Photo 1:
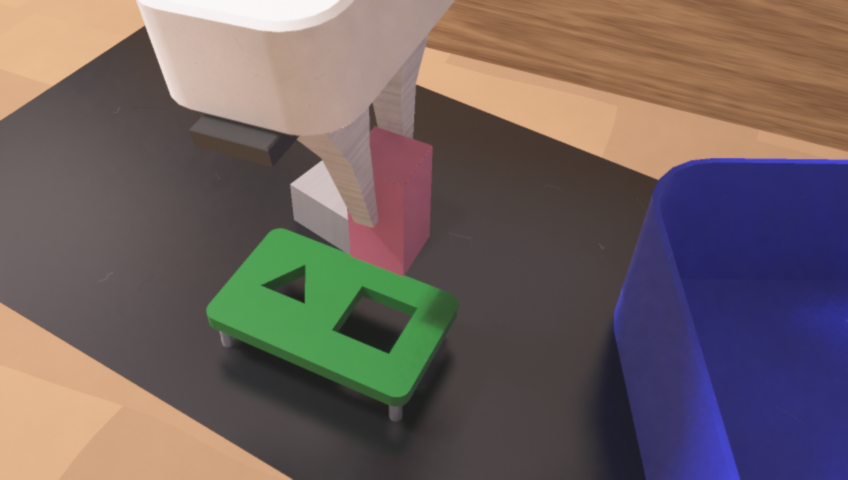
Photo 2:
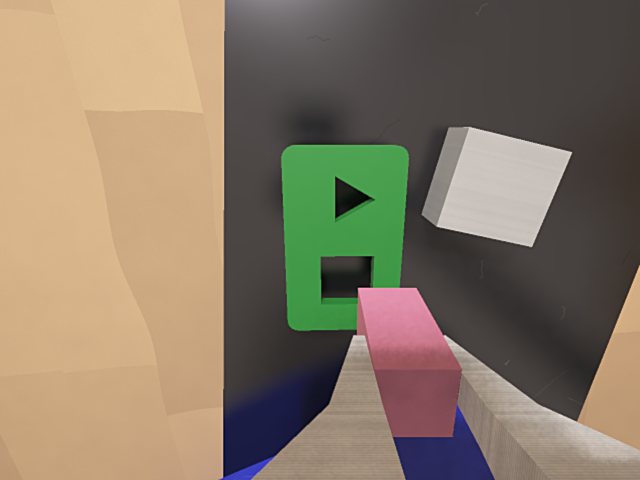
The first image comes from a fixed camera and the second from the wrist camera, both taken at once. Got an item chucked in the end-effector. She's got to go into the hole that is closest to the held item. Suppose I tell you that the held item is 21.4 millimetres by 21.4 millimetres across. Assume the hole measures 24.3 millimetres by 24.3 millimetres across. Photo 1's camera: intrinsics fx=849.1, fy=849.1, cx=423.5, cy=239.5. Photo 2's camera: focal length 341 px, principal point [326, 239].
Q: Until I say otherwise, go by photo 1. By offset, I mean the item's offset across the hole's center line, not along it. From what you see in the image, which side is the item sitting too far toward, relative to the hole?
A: The right
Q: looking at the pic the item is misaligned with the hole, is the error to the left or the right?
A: to the right
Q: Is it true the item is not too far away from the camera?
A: No
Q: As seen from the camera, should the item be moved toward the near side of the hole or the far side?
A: near
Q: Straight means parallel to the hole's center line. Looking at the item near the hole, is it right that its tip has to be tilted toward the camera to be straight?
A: Yes
